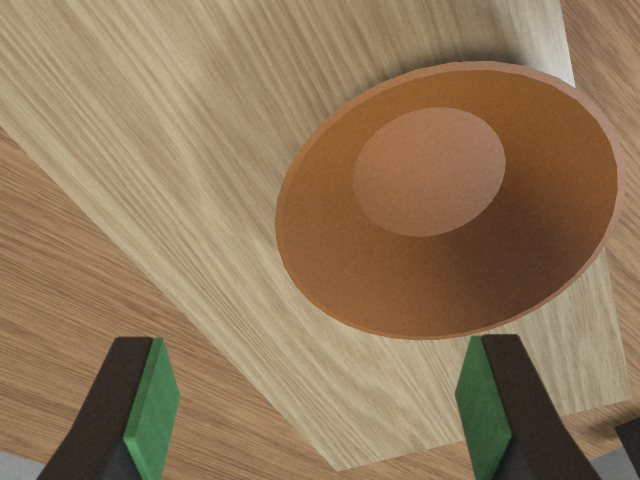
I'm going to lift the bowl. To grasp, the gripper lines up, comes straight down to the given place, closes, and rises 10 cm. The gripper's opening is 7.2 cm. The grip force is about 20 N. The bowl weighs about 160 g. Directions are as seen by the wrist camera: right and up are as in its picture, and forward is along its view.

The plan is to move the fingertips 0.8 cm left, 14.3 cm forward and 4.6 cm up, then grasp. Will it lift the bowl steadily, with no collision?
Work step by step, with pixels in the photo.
Open fingertips: [235, 212] and [371, 211]
Their height above the table: 3.0 cm
Way in: clear.
The fingers overlap it by 2.1 cm from their tips.
Width at the pads: 2.2 cm
Once gripped, the pads press on it about 20° from head-on.
Weight: about 160 g
Center of mass: [434, 195], 7.3 cm horizontally from the middle of where it's gripped
That's more twist than the pads can resist.
Answer: No.

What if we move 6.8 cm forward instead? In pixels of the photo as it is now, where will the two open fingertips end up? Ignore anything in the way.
[224, 323] and [412, 321]

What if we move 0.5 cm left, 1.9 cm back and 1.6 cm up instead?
[121, 316] and [461, 314]
